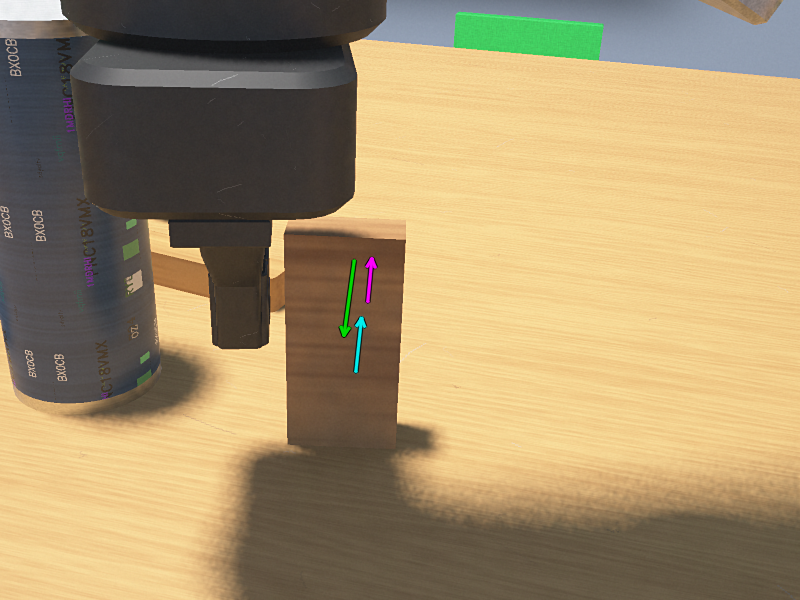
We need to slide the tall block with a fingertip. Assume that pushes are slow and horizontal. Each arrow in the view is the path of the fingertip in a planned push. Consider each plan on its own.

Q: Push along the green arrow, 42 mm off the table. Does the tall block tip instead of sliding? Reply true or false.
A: true

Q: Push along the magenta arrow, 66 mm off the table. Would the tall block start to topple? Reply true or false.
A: true
